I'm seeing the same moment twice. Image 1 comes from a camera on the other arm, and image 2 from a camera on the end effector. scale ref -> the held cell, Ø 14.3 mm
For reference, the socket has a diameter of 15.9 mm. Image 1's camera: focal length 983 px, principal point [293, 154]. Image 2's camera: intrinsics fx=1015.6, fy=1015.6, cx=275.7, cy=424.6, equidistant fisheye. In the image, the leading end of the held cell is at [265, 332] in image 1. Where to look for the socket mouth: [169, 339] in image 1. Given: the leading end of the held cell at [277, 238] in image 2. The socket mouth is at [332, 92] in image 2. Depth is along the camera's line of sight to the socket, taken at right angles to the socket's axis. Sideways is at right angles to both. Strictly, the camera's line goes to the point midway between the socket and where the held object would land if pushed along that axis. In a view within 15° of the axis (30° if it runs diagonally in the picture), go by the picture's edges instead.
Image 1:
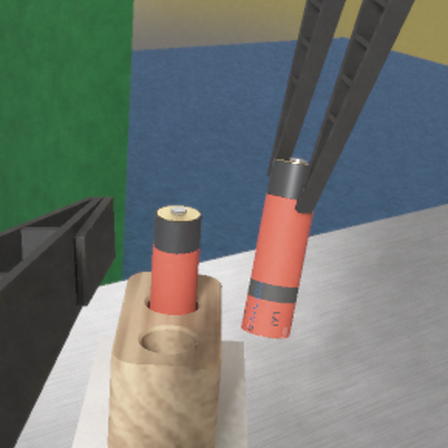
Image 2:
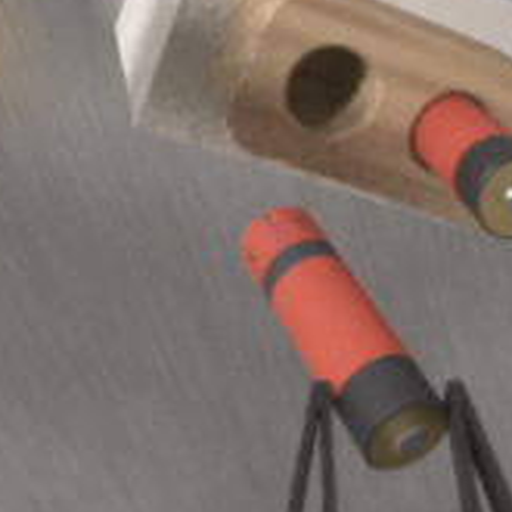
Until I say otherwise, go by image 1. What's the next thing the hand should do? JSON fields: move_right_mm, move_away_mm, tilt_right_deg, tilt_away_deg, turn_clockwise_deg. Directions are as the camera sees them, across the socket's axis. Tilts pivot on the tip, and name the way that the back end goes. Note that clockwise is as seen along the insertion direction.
{"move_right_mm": -27.4, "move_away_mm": -0.5, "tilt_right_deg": -7, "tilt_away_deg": -16, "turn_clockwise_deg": 0}
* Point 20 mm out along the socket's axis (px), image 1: [172, 275]
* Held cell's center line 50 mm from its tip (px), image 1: [297, 162]
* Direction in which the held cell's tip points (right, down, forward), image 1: [-0.19, 0.98, 0.00]
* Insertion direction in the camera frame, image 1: [-0.09, 0.95, 0.28]
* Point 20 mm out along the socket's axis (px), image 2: [363, 128]
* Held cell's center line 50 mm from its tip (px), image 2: [408, 437]
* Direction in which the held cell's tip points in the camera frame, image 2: [-0.38, -0.69, 0.61]
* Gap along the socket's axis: 3.7 mm
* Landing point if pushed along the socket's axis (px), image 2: [273, 230]
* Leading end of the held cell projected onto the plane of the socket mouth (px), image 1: [264, 344]
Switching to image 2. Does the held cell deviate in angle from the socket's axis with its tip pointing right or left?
Left
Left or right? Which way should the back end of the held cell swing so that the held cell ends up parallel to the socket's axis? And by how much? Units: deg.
Left, 4.2 deg
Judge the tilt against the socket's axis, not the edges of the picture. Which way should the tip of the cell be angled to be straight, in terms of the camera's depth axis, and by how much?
Away from the camera, 16.9°
